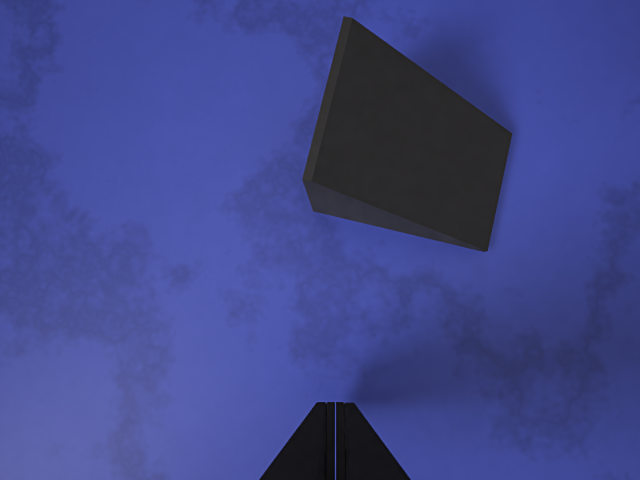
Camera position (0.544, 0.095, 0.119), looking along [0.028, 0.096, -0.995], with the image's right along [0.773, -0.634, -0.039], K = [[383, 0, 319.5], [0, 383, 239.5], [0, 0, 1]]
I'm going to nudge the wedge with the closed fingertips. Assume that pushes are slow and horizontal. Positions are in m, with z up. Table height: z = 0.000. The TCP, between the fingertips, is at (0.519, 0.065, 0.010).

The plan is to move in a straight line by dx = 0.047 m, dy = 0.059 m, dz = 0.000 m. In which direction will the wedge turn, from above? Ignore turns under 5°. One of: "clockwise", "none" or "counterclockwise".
clockwise

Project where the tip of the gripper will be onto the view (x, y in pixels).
(331, 151)

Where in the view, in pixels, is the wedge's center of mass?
(392, 154)

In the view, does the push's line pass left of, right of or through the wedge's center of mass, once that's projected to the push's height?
Left of it

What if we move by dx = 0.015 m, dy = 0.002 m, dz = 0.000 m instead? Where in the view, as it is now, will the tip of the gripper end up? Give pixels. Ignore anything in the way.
(373, 376)

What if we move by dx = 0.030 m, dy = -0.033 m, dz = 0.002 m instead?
(506, 449)
